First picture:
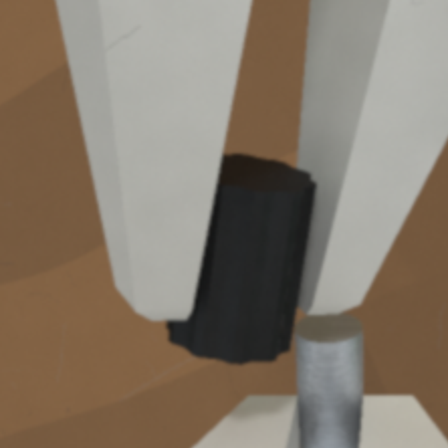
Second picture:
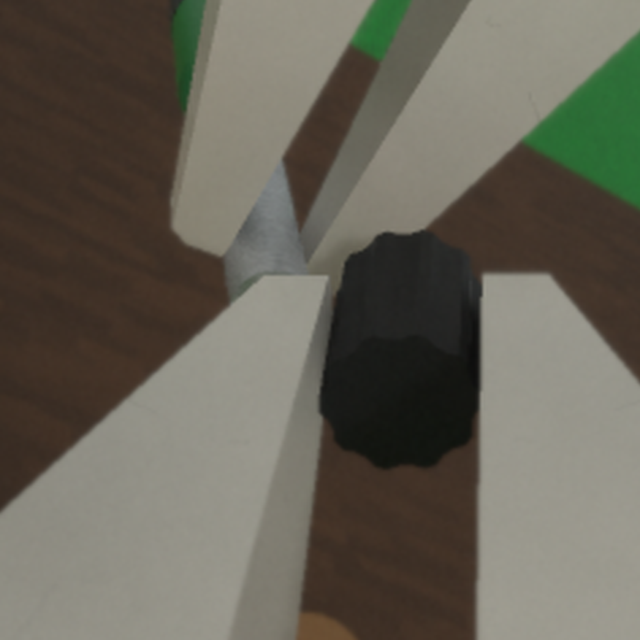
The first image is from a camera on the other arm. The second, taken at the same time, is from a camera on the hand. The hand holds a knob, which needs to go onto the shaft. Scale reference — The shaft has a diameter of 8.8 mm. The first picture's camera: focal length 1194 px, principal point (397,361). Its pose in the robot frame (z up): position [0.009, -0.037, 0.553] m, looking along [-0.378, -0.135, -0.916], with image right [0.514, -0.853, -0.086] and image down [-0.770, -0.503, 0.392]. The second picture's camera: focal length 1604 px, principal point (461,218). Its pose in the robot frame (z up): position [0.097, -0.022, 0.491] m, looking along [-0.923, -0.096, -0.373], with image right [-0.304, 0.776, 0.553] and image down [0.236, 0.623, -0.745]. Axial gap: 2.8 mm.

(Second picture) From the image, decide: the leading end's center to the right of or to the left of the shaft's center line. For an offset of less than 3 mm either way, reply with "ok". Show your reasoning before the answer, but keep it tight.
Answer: Leading end at (410,293), shaft at (272,307)
Gap along the axis ≈ 2.8 mm
Pushed straight on, it lands at (405,280)
Its miss has a component of 135.7 px right
Scale that way ≈ 9.51 px/mm
Offset = 135.7 / 9.51 = 14.3 mm
Answer: right
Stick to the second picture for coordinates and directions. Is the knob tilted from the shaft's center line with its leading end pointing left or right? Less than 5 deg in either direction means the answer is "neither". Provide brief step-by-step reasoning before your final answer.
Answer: Leading end at (410,293)
20 mm back along its center line: (400,398)
If it were straight, that would be at (444,395)
The difference has a component of 43.1 px left
At about 10.71 px/mm, that's 43.1 / 10.71 = 4.0 mm
Its tail end leans asin(4.0 / 20) = 12° that way, so its leading end points right
Answer: right
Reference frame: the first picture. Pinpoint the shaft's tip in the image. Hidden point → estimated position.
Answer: (328,327)
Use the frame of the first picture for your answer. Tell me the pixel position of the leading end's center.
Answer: (228,337)
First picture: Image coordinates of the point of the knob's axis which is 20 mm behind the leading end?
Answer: (250,179)
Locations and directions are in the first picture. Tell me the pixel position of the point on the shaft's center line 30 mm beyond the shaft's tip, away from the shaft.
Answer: (321,99)
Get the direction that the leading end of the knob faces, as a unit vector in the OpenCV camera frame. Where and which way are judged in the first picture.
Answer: [-0.18, 0.90, 0.39]
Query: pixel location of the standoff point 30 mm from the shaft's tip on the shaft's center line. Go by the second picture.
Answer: (301,472)
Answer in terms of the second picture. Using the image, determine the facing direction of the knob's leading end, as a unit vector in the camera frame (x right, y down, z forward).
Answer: [0.02, -0.45, 0.89]
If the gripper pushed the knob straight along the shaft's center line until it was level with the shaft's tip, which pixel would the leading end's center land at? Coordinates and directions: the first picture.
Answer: (230,358)
